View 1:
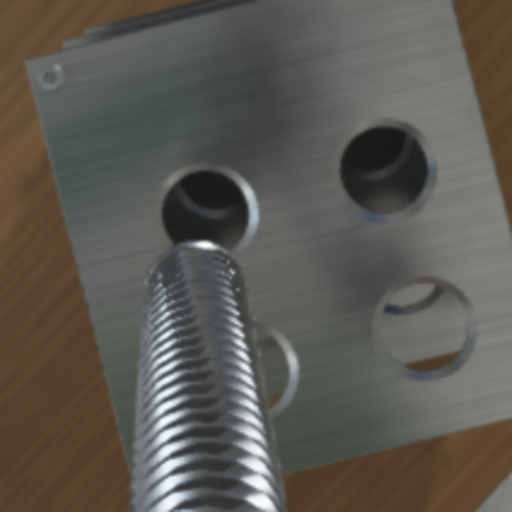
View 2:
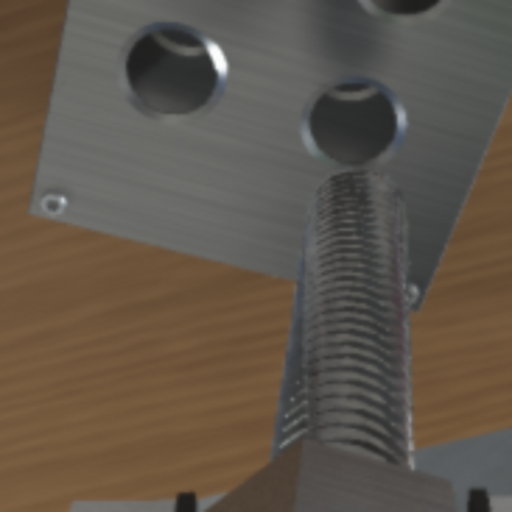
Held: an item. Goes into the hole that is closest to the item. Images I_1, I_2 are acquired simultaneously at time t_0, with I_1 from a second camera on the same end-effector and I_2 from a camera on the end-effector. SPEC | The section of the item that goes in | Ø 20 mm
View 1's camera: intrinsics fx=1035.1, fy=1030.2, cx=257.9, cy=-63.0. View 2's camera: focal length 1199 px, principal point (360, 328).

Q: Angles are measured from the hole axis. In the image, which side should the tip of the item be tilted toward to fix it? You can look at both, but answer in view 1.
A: Right

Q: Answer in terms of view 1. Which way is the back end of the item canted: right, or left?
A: It's canted right.

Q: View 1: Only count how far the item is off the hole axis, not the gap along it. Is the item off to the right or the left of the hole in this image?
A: The right

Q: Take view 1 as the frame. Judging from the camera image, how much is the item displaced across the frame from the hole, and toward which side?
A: 2 mm toward the right

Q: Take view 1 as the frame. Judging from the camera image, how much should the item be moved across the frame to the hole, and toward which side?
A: 2 mm toward the left

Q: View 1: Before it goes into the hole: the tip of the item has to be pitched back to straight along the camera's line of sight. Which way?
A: Away from the lens

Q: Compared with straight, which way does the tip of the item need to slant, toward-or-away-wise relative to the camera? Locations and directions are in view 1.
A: Away from the camera

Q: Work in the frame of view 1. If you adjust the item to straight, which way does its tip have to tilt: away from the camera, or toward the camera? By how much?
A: Away from the camera, 2.5 degrees

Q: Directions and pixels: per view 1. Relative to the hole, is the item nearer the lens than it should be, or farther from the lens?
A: Farther

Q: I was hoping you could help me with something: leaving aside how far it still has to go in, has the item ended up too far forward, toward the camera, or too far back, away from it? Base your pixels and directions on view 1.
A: back

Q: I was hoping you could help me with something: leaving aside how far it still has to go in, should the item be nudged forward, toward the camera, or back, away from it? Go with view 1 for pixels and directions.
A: forward
